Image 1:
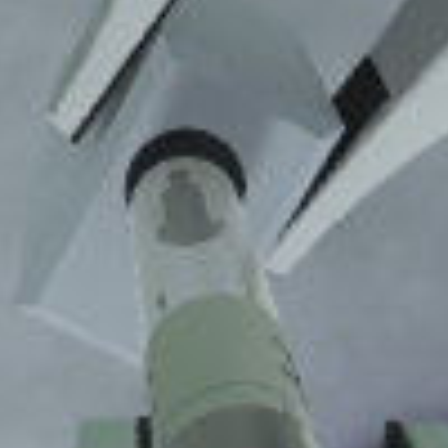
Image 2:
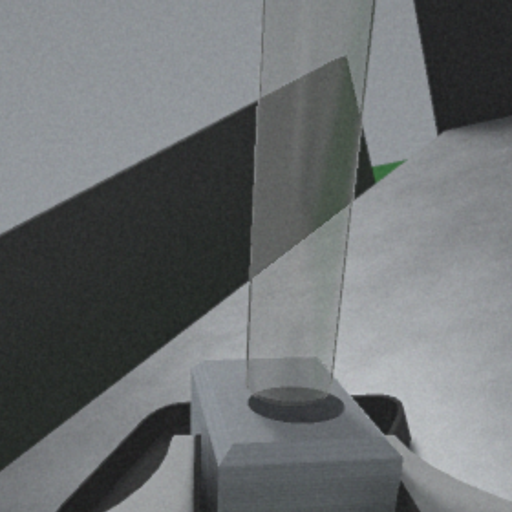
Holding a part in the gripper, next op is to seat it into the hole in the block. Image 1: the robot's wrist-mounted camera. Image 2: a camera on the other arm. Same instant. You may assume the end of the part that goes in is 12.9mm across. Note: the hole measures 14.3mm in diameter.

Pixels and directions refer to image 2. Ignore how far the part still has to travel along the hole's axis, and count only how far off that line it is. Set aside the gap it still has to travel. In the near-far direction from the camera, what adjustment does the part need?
Move it nearer the camera.
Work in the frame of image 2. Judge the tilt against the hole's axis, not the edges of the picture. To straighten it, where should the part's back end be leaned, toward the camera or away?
It should be leaned away from the camera.
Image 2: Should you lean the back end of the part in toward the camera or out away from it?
away
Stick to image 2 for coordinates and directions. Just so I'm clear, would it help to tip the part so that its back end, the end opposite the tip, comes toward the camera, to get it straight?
No
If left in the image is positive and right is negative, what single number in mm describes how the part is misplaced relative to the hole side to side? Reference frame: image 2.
+1.4 mm
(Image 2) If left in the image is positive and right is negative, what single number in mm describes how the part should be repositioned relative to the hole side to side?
-1.4 mm
